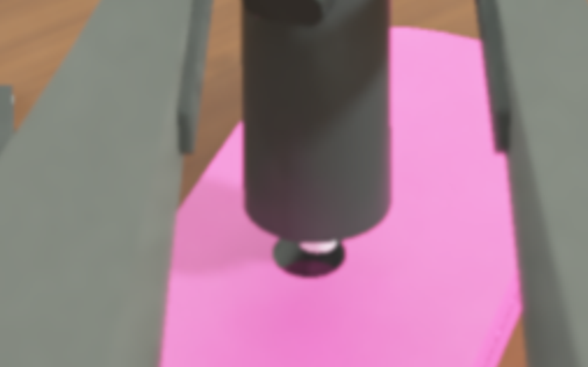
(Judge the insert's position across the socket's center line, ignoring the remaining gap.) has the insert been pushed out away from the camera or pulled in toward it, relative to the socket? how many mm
pulled in toward the camera, 1.5 mm
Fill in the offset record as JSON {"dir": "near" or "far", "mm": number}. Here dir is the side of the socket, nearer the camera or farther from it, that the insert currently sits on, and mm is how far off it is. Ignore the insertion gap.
{"dir": "near", "mm": 1.5}
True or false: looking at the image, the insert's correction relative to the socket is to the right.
False
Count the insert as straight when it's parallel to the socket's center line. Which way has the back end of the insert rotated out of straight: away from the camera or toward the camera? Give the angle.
Away from the camera, 5°
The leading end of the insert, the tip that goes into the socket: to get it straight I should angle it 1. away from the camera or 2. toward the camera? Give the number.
1
